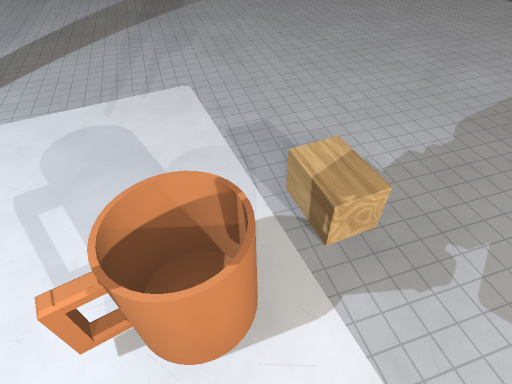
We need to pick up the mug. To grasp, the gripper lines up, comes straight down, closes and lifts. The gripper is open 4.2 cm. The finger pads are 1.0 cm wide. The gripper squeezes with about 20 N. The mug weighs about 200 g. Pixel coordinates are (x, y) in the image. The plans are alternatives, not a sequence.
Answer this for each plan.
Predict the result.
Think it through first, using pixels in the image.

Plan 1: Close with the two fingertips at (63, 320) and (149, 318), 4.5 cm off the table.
Way in: a finger hits the mug at (127, 294).
Answer: A finger hits the mug on the way in.

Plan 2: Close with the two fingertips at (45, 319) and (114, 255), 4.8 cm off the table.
Way in: a finger hits the mug at (100, 224).
Answer: A finger hits the mug on the way in.
